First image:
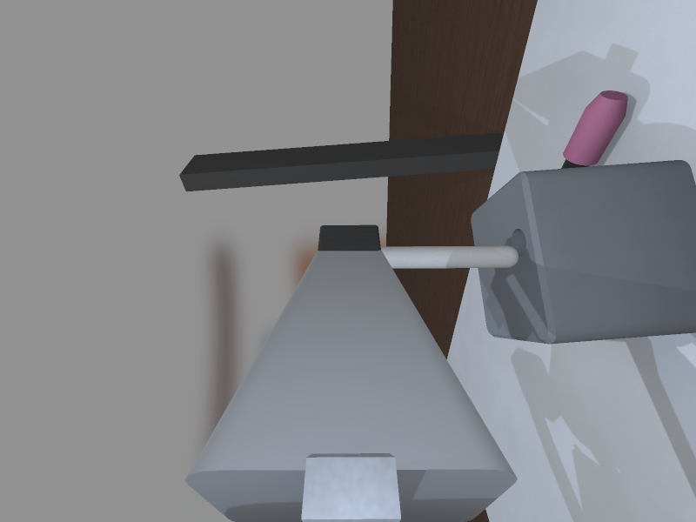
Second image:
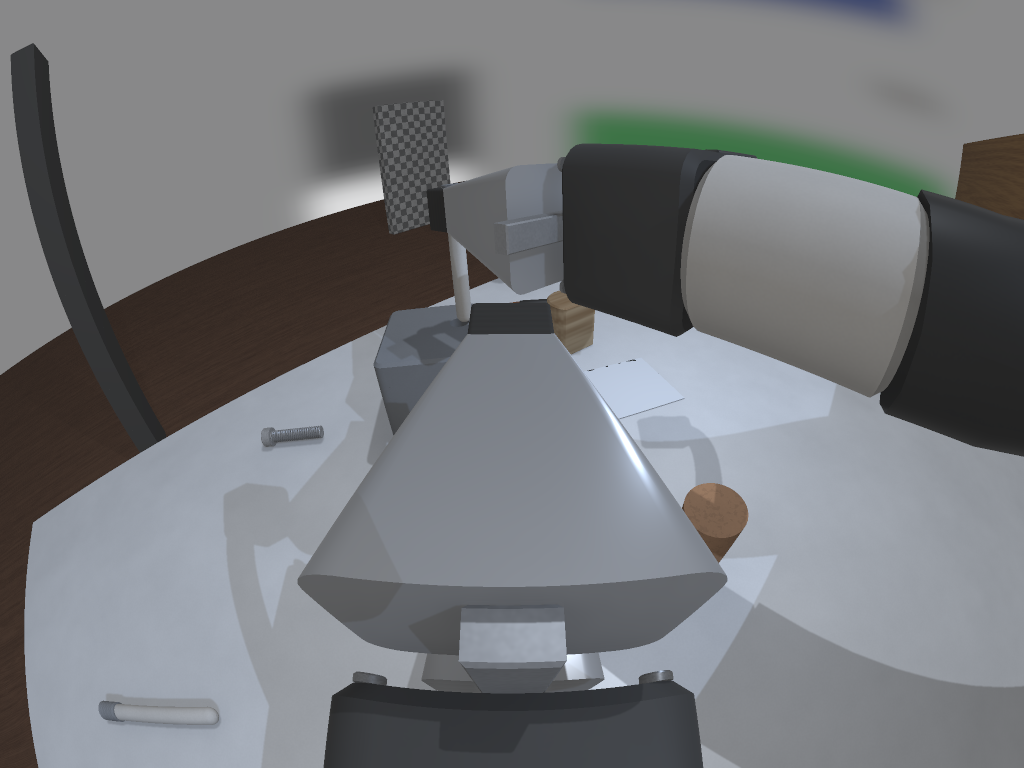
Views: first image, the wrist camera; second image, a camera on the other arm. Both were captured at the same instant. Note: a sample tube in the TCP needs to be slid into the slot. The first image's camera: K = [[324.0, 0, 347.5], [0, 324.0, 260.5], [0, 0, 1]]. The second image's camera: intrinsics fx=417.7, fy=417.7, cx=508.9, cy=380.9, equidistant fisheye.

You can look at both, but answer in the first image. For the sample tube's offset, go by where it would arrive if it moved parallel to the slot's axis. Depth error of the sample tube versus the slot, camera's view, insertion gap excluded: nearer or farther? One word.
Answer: nearer
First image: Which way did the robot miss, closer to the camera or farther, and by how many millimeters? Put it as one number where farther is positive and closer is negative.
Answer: -4 mm
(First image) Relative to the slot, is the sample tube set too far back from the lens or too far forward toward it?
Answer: Too far forward toward the lens, 4 mm.
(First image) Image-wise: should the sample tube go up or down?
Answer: Up
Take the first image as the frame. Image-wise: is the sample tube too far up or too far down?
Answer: Too far down
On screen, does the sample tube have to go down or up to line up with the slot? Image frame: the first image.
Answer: Up
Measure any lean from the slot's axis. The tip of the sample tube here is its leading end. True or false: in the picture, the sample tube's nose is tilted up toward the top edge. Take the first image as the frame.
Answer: False
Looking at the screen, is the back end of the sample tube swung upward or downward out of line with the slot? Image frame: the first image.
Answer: upward
